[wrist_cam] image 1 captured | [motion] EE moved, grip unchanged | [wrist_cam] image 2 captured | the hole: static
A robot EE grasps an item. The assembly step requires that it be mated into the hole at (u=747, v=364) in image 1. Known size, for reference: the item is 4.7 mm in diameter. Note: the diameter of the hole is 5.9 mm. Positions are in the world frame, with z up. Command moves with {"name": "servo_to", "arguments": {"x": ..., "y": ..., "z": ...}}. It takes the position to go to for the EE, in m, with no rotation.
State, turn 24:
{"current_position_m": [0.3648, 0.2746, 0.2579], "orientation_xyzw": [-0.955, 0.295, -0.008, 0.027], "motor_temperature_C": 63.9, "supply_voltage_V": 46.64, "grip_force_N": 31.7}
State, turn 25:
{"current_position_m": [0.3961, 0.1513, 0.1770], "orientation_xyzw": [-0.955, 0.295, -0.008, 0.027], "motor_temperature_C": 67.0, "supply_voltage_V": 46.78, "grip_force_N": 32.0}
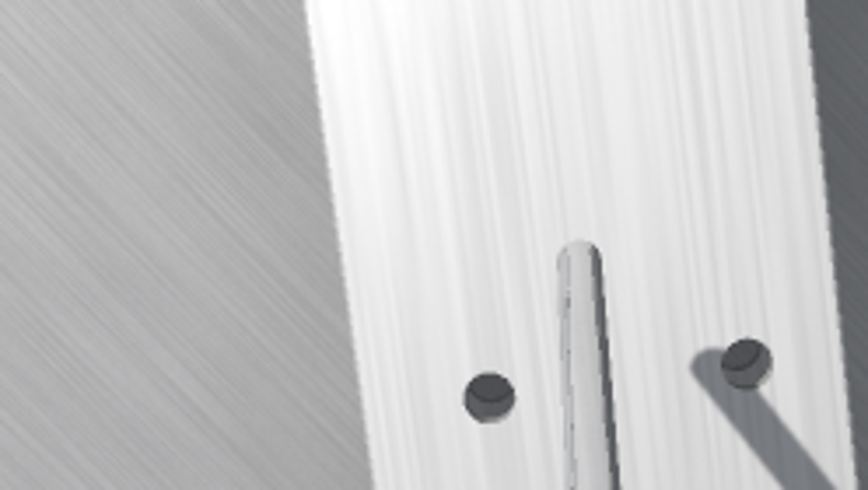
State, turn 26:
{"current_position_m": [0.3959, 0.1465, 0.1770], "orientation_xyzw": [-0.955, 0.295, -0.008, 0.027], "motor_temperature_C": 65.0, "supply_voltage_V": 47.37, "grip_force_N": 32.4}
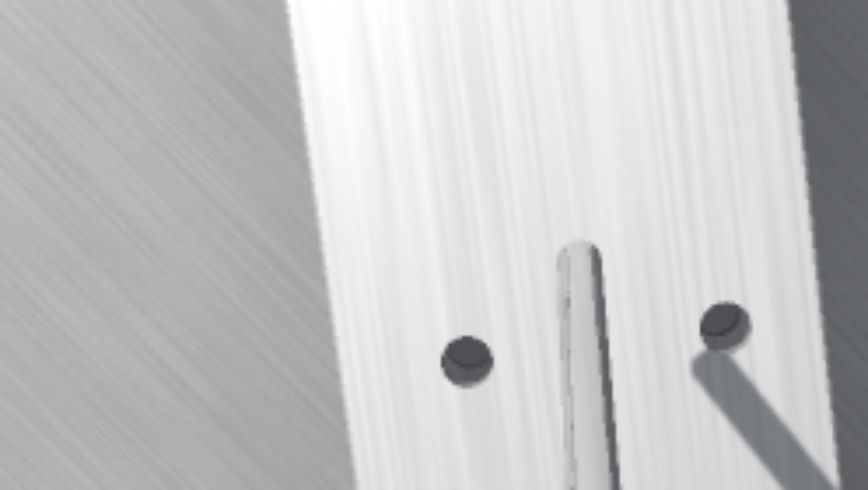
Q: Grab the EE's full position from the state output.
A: [0.3959, 0.1465, 0.1770]
